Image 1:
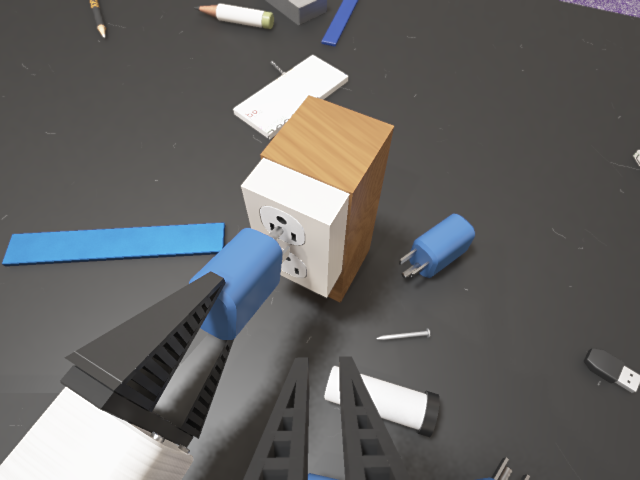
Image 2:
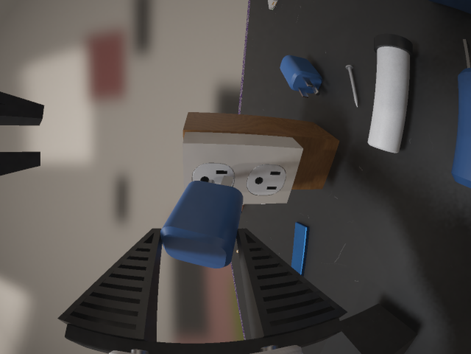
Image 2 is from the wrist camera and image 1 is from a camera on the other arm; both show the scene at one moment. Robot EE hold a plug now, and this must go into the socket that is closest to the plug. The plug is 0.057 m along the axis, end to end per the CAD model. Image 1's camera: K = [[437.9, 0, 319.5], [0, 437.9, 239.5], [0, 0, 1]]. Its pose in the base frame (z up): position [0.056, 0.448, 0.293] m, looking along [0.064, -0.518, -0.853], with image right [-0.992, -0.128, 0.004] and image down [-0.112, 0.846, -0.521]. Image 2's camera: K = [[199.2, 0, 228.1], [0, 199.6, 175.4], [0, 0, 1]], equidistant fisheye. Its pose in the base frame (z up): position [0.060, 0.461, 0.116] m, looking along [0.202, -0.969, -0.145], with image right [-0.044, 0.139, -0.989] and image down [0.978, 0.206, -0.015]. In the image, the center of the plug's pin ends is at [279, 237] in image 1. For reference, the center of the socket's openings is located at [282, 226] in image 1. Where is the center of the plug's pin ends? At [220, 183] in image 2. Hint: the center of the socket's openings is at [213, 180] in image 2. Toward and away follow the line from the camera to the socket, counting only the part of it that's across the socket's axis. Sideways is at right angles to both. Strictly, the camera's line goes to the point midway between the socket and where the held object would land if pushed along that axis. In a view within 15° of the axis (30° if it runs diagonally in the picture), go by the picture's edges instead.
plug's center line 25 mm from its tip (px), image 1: [251, 267]
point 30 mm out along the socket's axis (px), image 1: [250, 273]
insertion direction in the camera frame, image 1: [0.47, -0.75, 0.46]
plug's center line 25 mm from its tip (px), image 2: [211, 207]
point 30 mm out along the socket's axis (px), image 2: [216, 210]
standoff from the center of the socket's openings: 4.2 mm
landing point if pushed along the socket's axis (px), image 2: [219, 180]
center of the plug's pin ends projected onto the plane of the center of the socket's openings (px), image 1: [283, 231]
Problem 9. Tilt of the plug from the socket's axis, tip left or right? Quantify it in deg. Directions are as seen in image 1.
6.1° right
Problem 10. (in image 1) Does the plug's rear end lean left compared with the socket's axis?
yes
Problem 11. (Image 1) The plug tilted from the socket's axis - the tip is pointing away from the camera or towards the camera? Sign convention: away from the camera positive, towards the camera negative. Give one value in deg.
+15.7
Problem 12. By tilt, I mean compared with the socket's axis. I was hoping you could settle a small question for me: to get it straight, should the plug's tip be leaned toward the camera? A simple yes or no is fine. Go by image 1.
Yes
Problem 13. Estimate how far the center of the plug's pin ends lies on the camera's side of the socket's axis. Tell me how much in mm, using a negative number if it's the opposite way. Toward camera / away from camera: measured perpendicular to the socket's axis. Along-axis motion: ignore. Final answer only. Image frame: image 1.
-4.0
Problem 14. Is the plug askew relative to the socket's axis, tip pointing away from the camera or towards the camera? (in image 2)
away
